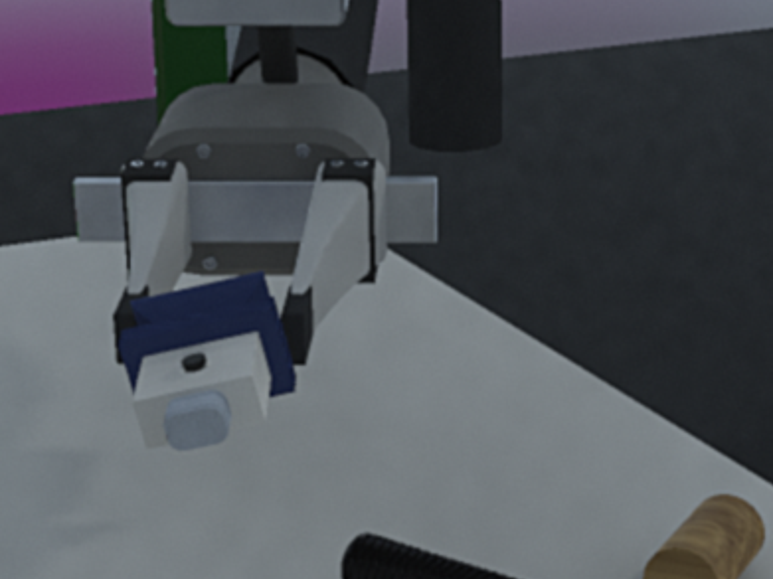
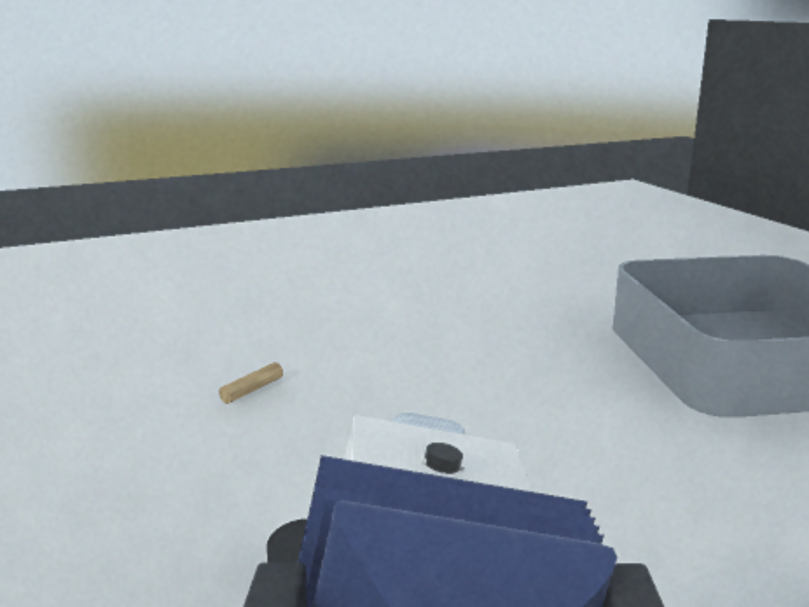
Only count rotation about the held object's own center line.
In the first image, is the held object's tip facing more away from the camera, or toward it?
toward
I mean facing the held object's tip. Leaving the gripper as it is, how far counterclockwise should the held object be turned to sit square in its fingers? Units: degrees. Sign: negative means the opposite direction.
-12
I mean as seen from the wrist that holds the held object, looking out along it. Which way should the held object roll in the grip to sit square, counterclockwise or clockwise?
counterclockwise
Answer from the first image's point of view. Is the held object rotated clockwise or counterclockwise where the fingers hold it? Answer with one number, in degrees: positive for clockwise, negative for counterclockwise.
-12
